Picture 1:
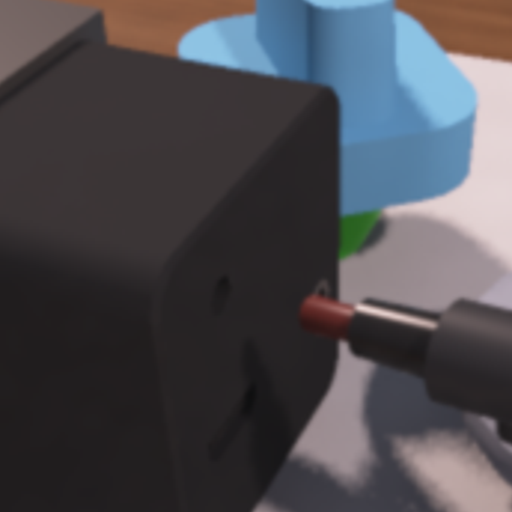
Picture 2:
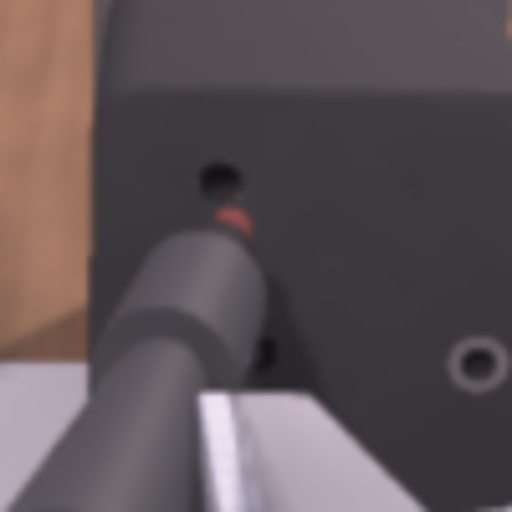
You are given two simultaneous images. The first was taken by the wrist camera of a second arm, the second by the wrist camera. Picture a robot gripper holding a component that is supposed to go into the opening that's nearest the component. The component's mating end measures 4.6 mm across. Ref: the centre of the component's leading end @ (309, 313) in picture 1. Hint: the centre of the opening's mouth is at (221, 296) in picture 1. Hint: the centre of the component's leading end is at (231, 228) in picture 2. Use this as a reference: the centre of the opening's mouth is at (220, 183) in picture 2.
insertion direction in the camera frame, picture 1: [-0.92, -0.28, 0.27]
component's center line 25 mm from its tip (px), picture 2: (192, 315)
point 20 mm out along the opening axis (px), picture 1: (367, 333)
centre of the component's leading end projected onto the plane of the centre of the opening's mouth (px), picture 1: (224, 291)
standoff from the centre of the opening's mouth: 1.2 cm
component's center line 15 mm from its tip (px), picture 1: (413, 341)
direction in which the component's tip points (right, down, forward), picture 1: [-0.82, -0.30, 0.48]
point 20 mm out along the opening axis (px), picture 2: (226, 267)

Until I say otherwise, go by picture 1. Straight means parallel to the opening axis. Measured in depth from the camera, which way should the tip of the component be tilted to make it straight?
Toward the camera

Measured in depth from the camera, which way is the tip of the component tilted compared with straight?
Away from the camera
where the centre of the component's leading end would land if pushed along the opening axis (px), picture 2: (227, 181)

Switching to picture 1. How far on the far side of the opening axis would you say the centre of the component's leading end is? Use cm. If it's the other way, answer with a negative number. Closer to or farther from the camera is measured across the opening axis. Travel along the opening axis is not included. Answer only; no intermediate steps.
0.0

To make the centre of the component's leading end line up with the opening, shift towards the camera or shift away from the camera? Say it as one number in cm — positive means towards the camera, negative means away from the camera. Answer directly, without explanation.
0.0

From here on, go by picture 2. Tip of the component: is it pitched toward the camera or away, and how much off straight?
Away, 9.3°

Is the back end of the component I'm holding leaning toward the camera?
Yes.
